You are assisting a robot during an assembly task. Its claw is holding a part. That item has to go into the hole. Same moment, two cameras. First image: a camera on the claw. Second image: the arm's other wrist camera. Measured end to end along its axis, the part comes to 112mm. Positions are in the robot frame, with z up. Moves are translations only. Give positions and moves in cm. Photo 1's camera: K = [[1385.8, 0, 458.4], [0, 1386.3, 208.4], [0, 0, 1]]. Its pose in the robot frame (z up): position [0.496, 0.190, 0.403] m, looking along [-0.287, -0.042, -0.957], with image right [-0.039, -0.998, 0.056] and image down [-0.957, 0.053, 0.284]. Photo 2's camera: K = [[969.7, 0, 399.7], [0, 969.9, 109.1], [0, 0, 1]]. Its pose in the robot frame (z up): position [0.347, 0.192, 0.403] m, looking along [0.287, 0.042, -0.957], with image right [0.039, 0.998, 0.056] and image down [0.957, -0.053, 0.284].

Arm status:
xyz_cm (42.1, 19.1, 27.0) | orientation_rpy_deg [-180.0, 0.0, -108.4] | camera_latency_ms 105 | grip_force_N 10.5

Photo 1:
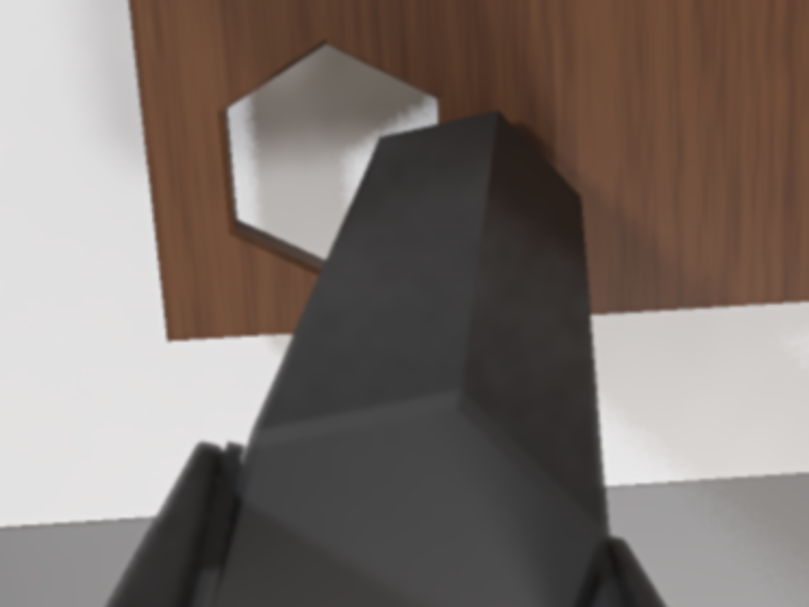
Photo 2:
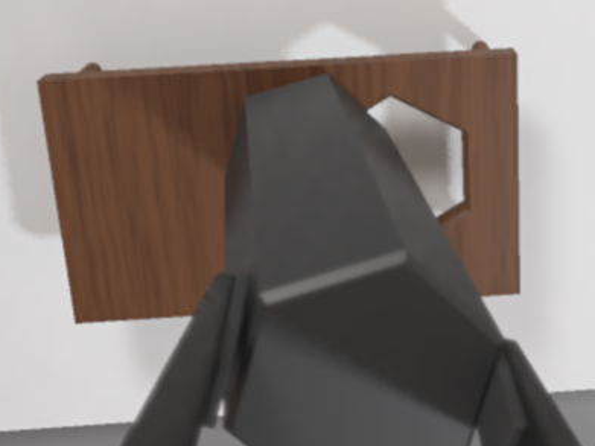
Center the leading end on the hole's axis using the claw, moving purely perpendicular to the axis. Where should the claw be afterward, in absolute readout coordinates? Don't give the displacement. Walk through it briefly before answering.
Now at (42.1, 19.1, 27.0)
Move by (1.0, 2.2, 0.0)
x: 42.1 + 1.0 = 43.1
y: 19.1 + 2.2 = 21.3
z: 27.0 + 0.0 = 27.0
So: (43.1, 21.3, 27.0)

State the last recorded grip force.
10.5 N
